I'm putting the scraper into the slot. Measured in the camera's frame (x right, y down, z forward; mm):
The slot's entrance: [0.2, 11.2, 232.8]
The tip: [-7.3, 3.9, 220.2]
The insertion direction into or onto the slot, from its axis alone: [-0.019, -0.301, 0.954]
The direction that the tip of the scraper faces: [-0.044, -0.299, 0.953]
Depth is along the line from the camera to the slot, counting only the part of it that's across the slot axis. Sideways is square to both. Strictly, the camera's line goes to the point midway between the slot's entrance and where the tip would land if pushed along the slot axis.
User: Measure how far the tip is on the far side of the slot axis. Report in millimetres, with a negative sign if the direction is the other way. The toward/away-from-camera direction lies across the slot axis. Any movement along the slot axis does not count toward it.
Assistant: -11
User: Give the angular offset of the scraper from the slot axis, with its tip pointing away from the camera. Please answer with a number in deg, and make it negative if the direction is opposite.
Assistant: 0
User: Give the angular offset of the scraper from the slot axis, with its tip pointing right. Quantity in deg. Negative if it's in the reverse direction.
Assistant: -1
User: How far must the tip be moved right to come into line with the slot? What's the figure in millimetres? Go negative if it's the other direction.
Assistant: 8
